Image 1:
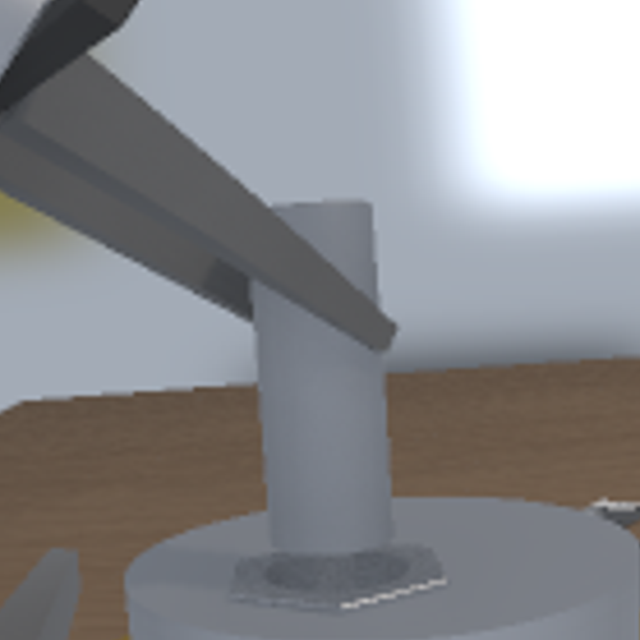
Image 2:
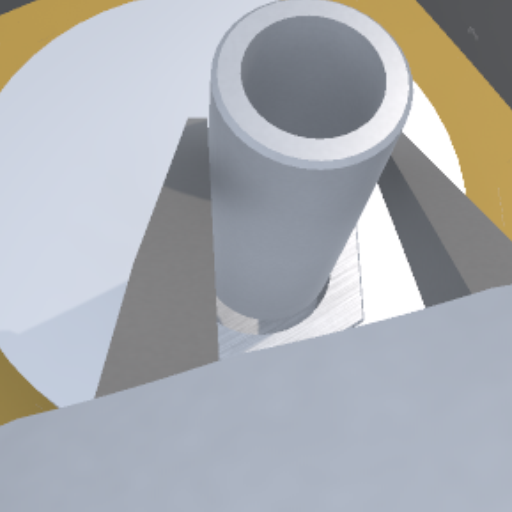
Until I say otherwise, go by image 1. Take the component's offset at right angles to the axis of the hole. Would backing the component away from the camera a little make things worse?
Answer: No

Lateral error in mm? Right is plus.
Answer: -1 mm
